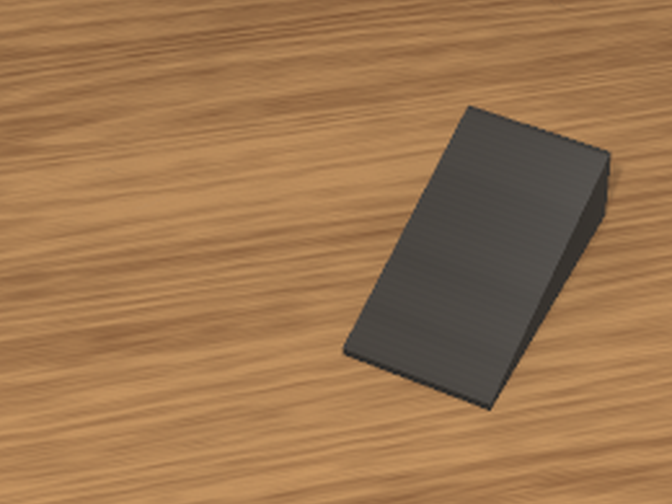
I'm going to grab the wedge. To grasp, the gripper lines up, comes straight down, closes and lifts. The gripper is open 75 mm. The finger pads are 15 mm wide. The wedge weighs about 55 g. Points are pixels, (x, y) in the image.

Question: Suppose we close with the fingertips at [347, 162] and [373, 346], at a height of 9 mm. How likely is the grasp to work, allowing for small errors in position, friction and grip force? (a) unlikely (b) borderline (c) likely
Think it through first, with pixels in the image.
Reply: Way in: clear.
The fingers overlap it by 2 mm from their tips.
They meet a corner or a slope.
That's too steep for friction to hold.
Answer: a
